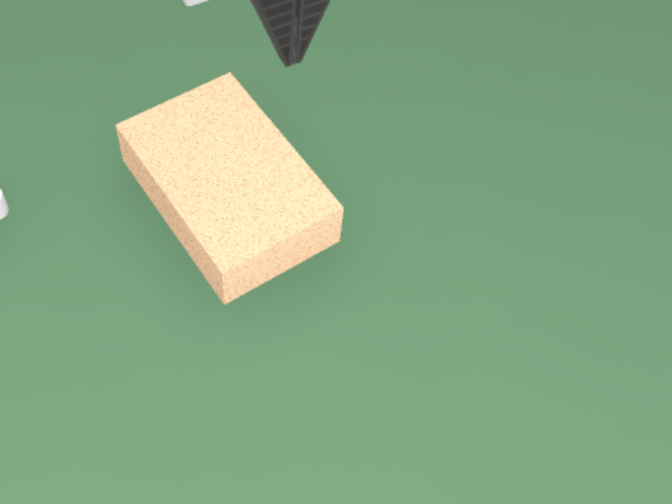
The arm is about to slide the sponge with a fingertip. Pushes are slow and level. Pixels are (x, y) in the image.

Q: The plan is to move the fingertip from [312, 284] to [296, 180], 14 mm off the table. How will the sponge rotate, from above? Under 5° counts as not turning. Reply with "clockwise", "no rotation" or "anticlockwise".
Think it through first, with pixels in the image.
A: In the image, it goes mostly up.
The center of mass is at [227, 182].
The push's line passes right of the center of mass.
Pushing up, right of the center of mass, turns it counterclockwise.
Answer: anticlockwise
